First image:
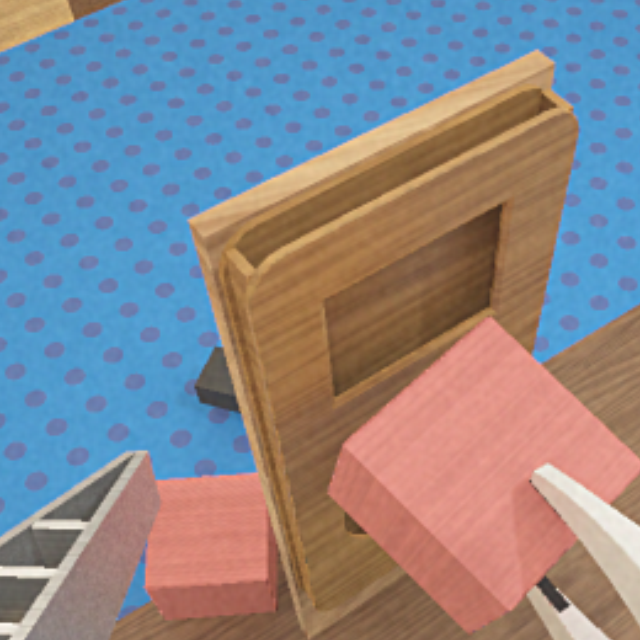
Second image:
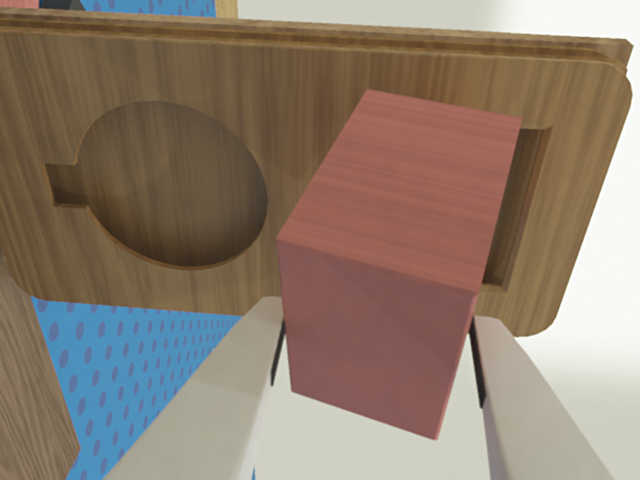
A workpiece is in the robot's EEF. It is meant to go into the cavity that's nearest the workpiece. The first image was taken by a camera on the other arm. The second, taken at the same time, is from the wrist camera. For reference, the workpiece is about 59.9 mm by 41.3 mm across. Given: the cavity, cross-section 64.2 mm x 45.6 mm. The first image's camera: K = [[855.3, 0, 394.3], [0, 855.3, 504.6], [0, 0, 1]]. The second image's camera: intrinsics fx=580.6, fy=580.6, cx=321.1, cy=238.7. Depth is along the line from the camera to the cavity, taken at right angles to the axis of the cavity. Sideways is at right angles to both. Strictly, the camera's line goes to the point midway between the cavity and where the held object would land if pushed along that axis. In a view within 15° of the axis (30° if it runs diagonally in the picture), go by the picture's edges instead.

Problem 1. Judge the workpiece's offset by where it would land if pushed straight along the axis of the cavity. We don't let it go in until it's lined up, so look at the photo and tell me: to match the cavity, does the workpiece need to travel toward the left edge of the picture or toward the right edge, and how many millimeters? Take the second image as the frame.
Toward the right edge, 6.7 mm

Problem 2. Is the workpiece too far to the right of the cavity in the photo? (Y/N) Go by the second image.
N

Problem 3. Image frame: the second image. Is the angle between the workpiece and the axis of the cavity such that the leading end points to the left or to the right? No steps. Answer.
right

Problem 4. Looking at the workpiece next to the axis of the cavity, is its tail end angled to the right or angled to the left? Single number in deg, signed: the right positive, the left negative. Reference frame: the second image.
-18

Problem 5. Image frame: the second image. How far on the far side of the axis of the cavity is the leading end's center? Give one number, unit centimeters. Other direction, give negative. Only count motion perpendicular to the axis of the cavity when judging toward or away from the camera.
-2.28

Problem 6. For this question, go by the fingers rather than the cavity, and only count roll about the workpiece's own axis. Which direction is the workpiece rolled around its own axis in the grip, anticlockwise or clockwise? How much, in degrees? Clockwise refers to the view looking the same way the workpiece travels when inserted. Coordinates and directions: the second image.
2° anticlockwise

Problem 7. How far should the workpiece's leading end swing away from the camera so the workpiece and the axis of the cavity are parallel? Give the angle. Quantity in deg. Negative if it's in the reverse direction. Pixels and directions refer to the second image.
+6

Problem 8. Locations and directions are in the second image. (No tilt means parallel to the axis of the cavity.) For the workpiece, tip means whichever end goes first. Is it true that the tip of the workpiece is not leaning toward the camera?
No

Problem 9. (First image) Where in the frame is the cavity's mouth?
(419, 307)

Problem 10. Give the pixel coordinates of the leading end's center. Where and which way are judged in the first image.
(404, 406)

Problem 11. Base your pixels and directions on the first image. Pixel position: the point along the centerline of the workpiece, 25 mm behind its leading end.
(463, 464)

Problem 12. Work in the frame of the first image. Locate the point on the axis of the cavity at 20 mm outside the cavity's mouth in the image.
(460, 349)

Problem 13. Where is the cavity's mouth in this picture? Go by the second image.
(455, 212)

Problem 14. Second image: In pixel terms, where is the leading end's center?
(429, 188)

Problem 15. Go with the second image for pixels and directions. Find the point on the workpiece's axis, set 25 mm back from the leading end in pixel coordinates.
(407, 244)

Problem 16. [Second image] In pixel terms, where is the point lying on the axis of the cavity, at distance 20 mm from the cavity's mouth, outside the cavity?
(461, 246)

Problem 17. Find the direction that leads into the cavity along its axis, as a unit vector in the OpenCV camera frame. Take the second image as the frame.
[0.08, -0.57, 0.81]

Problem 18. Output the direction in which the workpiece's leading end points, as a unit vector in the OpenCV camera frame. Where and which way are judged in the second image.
[0.36, -0.67, 0.65]

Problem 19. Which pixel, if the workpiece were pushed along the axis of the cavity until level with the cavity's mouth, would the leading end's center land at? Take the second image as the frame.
(425, 158)

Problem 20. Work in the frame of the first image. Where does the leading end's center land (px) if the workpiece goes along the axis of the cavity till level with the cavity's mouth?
(367, 365)
